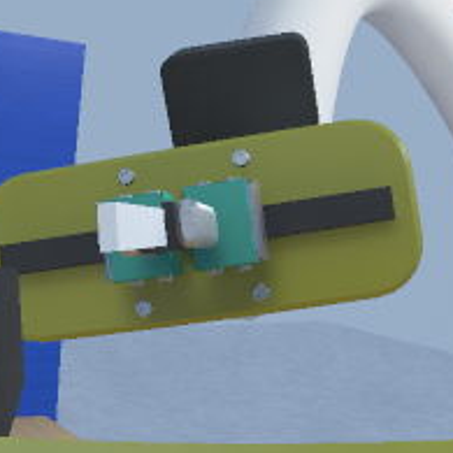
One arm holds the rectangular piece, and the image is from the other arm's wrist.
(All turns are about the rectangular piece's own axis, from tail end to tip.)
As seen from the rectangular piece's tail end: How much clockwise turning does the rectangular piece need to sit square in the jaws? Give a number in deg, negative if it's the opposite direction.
+4.9
